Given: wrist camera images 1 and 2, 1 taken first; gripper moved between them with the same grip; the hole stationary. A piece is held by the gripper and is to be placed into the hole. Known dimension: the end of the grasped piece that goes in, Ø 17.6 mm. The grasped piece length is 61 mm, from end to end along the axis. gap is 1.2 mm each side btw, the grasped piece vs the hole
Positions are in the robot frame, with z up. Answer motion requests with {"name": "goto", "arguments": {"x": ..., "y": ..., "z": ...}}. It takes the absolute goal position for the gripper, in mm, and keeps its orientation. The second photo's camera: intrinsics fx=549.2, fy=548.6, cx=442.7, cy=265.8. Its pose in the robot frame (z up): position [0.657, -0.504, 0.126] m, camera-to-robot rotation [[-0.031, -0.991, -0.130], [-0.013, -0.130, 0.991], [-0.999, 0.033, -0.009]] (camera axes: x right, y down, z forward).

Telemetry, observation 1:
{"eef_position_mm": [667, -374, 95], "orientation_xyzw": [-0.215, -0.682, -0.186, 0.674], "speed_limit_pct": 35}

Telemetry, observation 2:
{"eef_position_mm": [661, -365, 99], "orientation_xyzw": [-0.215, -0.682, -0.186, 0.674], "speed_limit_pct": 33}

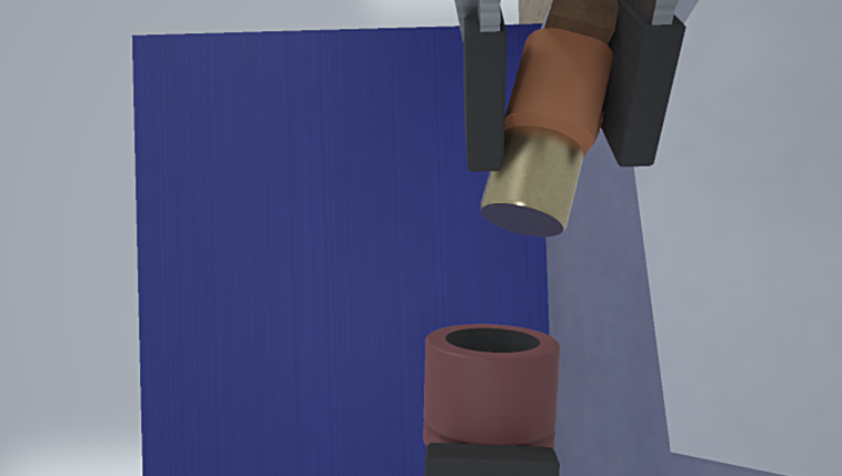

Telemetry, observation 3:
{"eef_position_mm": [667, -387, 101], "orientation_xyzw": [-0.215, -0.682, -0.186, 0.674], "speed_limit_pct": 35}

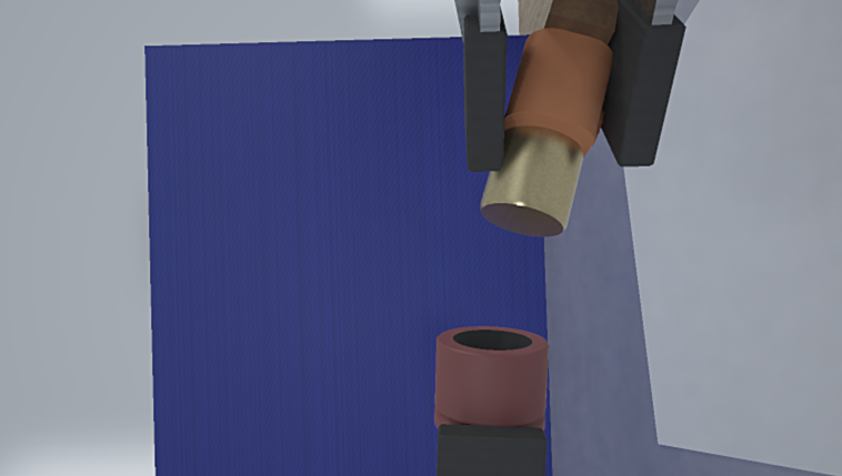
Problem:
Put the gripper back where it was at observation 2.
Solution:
{"name": "goto", "arguments": {"x": 661, "y": -365, "z": 99}}
